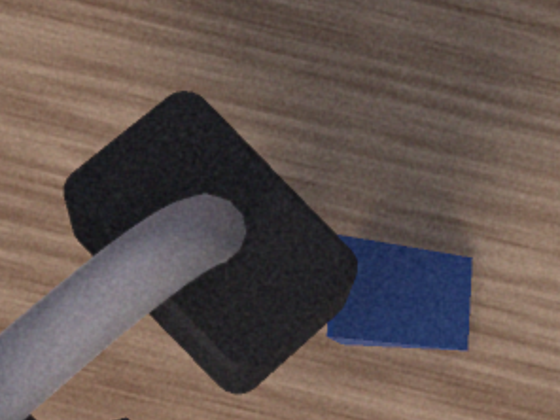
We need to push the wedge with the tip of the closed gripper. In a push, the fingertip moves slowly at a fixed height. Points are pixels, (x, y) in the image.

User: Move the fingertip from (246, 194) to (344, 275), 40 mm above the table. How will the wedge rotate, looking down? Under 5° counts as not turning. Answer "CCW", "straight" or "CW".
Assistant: straight
